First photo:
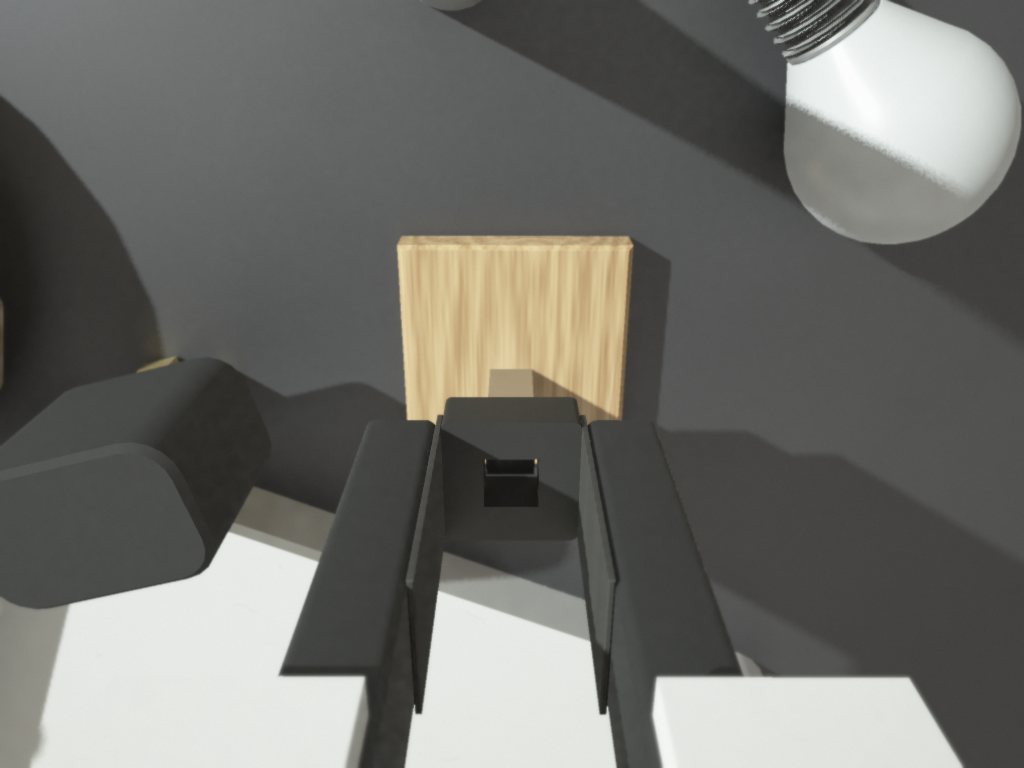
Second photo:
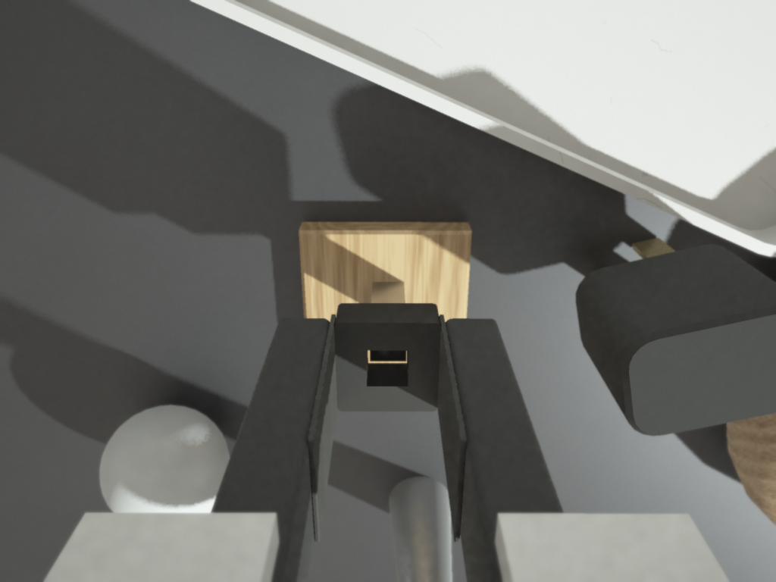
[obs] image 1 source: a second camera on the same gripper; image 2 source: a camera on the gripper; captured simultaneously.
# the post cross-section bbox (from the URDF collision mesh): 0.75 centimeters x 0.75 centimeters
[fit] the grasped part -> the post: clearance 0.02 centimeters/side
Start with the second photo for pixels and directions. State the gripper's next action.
It's lined up and straight, so guide it straight on.

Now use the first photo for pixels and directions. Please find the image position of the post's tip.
(510, 453)

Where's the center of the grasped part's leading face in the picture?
(511, 453)

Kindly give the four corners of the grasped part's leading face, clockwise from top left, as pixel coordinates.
(445, 396), (577, 396), (573, 508), (449, 507)

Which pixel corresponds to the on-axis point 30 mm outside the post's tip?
(509, 578)

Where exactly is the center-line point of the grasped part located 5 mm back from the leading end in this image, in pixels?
(511, 470)

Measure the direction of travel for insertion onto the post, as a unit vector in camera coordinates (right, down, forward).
[0.00, -0.42, 0.91]

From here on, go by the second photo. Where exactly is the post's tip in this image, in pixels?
(388, 345)

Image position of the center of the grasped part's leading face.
(387, 346)

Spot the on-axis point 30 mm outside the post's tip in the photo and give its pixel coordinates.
(388, 440)

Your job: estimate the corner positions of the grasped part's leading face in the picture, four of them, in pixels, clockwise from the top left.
(337, 302), (437, 302), (434, 386), (340, 386)

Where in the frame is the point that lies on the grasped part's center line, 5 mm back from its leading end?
(387, 358)

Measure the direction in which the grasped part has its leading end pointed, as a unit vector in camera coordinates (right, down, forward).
[0.00, -0.42, 0.91]

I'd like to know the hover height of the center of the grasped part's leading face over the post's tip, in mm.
0.2

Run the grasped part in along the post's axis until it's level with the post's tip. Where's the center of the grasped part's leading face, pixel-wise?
(387, 345)

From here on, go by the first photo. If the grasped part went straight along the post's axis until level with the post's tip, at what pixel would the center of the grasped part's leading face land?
(511, 453)
